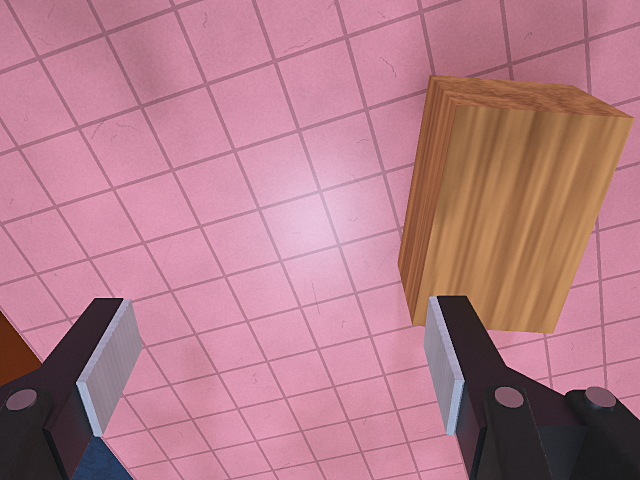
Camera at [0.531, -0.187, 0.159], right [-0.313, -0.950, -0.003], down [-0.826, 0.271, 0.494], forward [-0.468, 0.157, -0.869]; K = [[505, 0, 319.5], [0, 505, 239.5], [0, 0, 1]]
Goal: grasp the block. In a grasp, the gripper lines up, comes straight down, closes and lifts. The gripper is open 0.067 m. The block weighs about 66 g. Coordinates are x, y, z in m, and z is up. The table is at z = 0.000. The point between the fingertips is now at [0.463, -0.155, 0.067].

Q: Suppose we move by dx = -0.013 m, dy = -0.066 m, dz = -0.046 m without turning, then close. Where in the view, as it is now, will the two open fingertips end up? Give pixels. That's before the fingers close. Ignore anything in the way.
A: [398, 204] and [619, 202]

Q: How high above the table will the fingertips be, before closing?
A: 0.020 m

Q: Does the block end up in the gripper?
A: Yes

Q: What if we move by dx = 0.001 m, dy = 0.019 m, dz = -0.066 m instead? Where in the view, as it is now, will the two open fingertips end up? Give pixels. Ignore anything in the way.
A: [146, 214] and [336, 212]

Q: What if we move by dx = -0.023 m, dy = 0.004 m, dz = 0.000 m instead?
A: [169, 395] and [431, 393]

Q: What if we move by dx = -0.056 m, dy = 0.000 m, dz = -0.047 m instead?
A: [251, 356] and [435, 355]

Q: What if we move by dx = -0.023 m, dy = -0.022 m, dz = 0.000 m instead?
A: [262, 371] and [533, 369]
